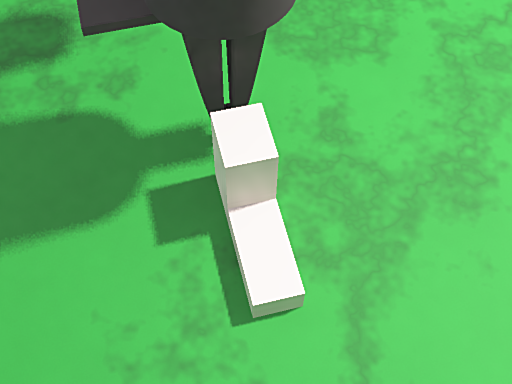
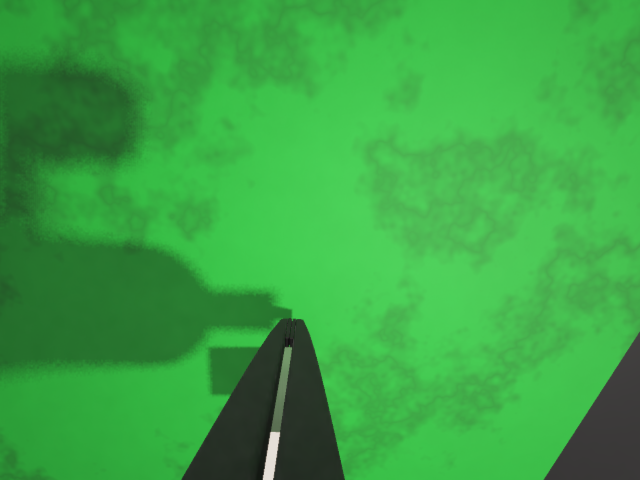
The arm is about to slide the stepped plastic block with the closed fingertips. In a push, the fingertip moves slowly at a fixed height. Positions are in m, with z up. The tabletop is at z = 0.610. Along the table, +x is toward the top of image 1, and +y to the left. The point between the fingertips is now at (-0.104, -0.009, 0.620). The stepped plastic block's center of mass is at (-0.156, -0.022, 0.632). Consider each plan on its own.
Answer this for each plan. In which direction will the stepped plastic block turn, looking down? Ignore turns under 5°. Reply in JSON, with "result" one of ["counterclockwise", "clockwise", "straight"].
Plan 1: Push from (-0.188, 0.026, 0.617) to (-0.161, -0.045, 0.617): {"result": "counterclockwise"}
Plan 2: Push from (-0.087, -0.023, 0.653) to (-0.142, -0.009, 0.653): {"result": "counterclockwise"}
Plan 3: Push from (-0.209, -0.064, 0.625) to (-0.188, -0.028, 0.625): {"result": "clockwise"}
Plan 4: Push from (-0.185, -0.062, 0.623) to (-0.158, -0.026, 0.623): {"result": "clockwise"}
